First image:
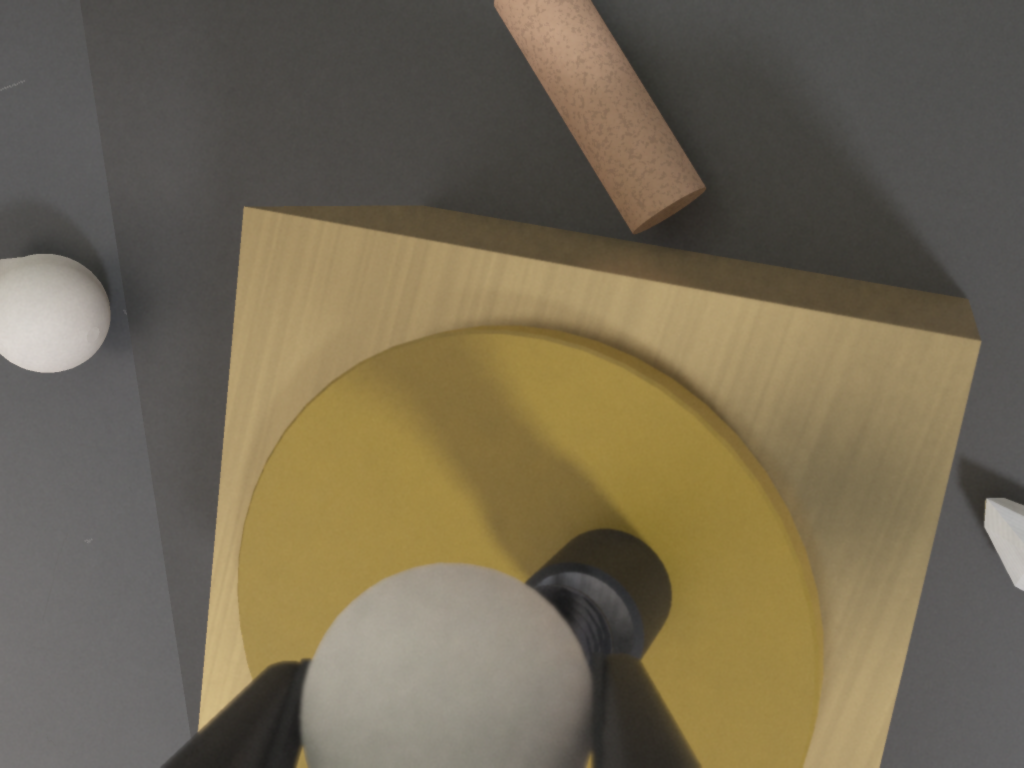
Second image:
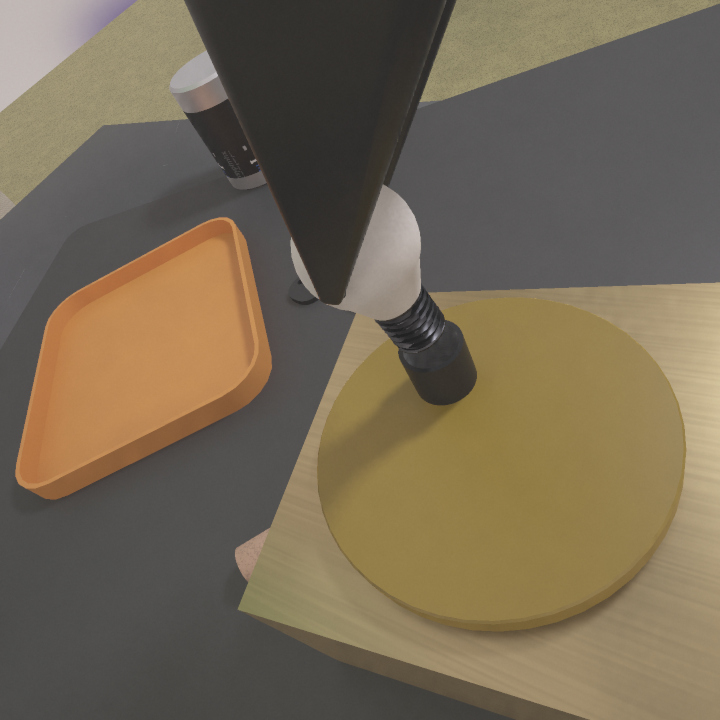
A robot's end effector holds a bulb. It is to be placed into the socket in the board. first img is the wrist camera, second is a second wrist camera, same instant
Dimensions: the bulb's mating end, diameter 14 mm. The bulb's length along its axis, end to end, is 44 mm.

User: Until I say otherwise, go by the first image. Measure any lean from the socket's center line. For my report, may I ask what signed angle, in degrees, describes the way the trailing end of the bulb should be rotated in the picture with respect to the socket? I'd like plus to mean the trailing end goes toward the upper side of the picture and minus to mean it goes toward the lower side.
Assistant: -9°
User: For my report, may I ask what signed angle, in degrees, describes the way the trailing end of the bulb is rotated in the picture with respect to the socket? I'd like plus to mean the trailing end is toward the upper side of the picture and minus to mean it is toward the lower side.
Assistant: +9°
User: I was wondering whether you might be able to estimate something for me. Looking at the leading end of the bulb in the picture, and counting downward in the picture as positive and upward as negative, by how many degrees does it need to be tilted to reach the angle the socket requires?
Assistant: -9°
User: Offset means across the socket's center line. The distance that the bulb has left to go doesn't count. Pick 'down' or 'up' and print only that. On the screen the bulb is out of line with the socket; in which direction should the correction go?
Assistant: down
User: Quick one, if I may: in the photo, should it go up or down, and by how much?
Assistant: Down, 0.7 mm
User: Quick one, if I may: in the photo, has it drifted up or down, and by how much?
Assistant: Up, 0.7 mm
